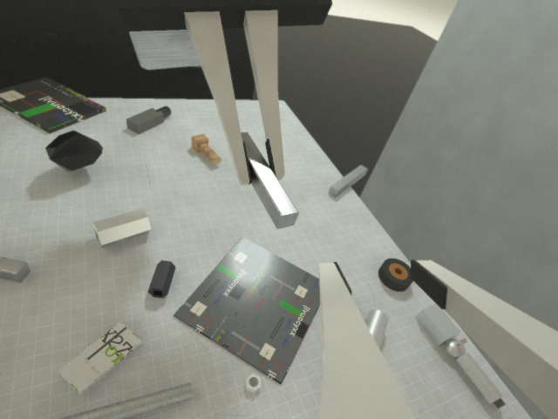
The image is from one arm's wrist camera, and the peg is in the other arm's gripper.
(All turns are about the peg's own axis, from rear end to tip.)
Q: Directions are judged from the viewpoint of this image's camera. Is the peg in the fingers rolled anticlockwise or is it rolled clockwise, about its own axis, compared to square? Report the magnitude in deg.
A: Clockwise, 10 degrees
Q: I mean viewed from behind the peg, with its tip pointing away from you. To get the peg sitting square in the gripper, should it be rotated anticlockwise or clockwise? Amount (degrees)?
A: Clockwise, 10 degrees
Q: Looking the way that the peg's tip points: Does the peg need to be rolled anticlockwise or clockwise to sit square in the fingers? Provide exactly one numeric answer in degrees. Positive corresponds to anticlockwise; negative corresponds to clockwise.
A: -10
